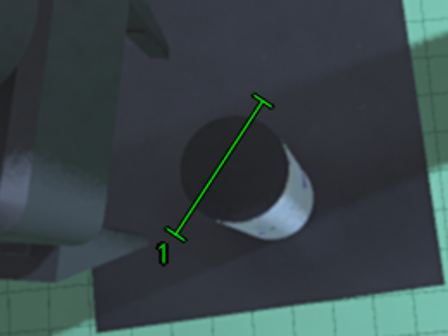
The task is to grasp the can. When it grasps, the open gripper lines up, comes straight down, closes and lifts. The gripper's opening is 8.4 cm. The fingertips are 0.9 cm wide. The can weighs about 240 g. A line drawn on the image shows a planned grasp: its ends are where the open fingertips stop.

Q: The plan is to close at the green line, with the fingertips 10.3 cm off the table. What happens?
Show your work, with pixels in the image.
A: Open fingertips: [175, 234] and [262, 101]
Way in: clear.
The fingers overlap it by 3.1 cm from their tips.
Width at the pads: 4.7 cm
Once gripped, the pads press on it about 25° from head-on.
Weight: about 240 g
Center of mass: [256, 186], 1.5 cm horizontally from the middle of where it's gripped
The pads can hold that.
Answer: It's held firmly, and lifts cleanly.
